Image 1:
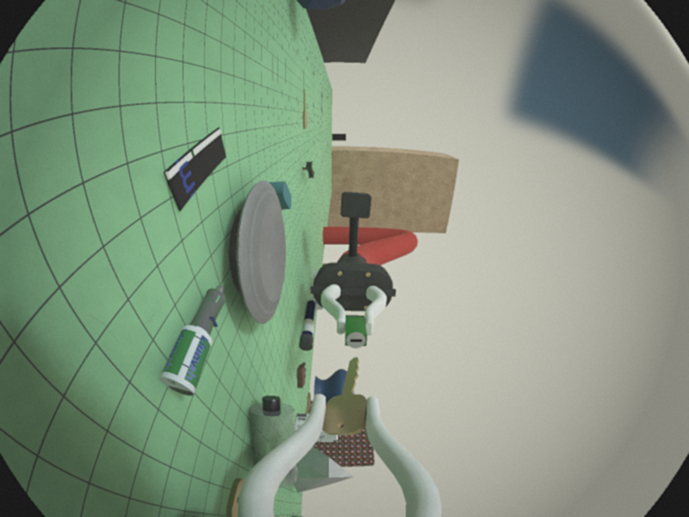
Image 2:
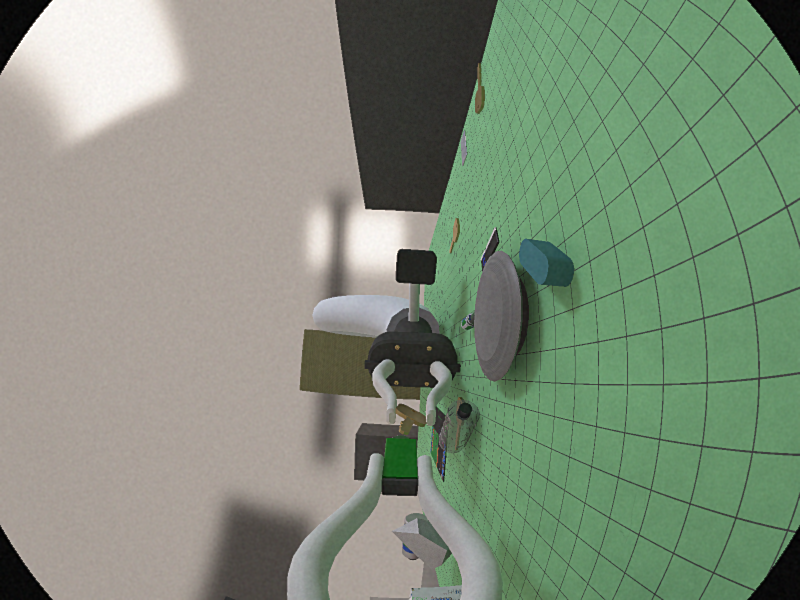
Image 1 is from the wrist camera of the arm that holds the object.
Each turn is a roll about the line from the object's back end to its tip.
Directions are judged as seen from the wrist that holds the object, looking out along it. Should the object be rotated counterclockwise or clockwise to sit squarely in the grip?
Clockwise
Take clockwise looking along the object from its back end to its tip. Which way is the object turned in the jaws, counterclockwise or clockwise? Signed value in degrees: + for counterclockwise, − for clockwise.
26
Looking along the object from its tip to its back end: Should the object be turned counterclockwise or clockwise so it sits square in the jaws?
Counterclockwise
